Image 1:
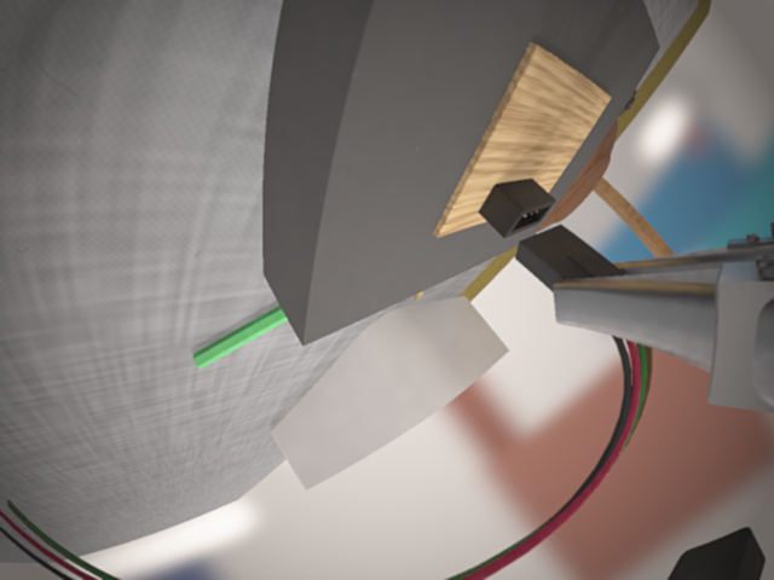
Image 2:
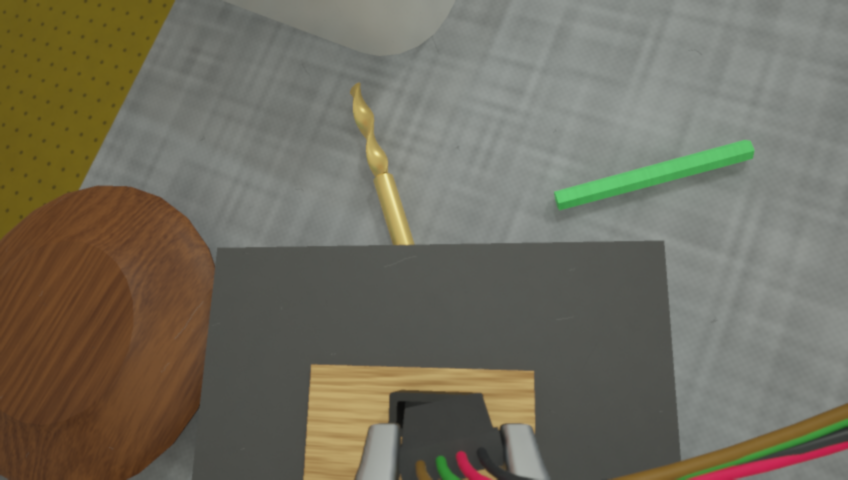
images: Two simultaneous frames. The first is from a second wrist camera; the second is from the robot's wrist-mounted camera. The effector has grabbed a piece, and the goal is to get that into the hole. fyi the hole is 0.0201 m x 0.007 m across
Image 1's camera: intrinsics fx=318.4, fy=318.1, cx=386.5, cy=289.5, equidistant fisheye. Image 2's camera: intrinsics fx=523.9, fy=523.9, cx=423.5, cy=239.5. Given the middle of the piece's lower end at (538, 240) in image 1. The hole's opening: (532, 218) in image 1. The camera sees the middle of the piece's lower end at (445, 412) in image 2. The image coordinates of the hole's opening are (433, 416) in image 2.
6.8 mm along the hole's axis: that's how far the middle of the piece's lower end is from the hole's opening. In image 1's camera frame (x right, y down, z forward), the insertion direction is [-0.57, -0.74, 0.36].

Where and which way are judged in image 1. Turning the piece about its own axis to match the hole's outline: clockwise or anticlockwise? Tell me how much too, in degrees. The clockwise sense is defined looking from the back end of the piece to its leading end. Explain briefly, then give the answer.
Across its leading end, its midline runs from (536, 249) to (541, 231)
Matched to the hole, that would run from (534, 249) to (543, 230)
So it's rolled about 12° anticlockwise
So: Clockwise, 12°
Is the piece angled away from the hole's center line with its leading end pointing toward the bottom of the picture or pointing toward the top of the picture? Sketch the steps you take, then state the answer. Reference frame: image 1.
Leading end at (538, 240)
10 mm back along its center line: (563, 260)
If it were straight, that would be at (562, 265)
The difference has a component of 4.7 px toward the top of the picture
At about 3.44 px/mm, that's 4.7 / 3.44 = 1.4 mm
Its back end leans asin(1.4 / 10) = 8° that way, so its leading end points toward the bottom of the picture
So: Down
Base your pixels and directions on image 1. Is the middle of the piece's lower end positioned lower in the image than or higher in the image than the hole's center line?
Lower
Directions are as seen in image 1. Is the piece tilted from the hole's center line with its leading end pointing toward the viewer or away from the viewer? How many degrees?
Away, 16°
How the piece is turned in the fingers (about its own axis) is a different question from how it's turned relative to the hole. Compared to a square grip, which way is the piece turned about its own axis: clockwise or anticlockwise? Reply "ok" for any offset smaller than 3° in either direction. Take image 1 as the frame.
Anticlockwise
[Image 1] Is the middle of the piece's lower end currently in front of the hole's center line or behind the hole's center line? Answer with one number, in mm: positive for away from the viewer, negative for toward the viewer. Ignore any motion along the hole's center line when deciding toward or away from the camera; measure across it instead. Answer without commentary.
-3.0
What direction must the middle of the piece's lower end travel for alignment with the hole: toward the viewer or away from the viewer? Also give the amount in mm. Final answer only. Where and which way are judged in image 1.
Away, 3.0 mm
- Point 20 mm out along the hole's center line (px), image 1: (577, 265)
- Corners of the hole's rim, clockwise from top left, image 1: (523, 214), (551, 205), (539, 220), (510, 232)
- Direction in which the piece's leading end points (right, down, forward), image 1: [-0.46, -0.62, 0.63]
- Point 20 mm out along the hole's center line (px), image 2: (418, 425)
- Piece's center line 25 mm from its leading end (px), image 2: (450, 457)
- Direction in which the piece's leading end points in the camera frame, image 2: [0.00, -0.03, 1.00]
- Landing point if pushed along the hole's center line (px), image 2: (449, 410)
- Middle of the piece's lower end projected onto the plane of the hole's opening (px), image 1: (523, 224)
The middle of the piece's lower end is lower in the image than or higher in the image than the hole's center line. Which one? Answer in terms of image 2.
Higher
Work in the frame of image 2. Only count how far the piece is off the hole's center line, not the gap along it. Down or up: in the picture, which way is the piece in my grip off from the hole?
up
